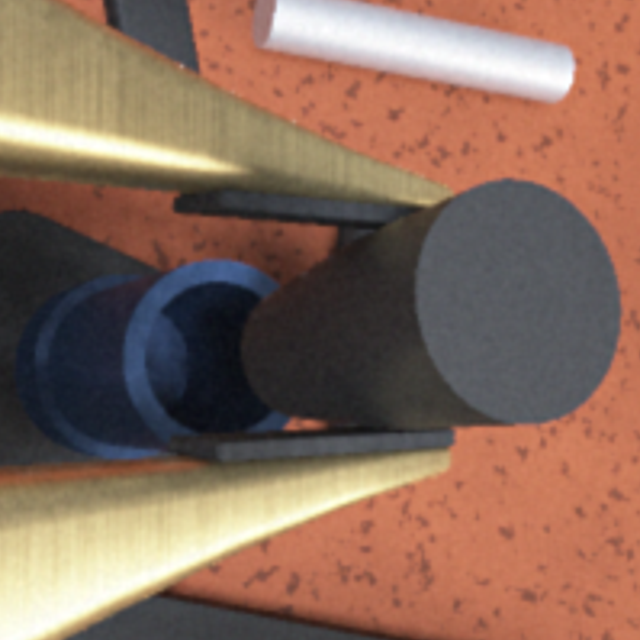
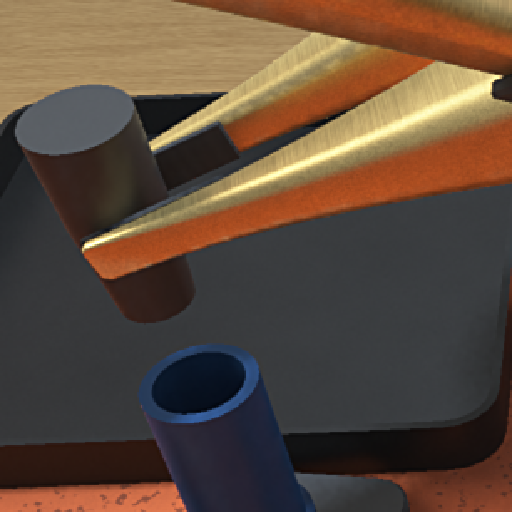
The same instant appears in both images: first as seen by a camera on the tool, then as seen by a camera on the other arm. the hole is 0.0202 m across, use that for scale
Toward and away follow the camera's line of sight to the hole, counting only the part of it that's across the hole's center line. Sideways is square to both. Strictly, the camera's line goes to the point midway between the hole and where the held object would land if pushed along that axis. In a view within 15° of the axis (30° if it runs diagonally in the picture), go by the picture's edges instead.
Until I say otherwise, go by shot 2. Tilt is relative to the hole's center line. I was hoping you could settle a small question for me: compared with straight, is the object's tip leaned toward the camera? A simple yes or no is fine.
No
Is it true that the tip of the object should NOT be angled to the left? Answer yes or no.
no
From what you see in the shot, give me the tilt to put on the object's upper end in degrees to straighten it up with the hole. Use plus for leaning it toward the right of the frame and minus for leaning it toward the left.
2.7°
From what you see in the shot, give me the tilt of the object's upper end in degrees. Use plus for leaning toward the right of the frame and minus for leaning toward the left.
-2.7°
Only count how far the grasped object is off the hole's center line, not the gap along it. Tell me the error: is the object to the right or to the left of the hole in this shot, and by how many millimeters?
To the left, 1.5 millimeters
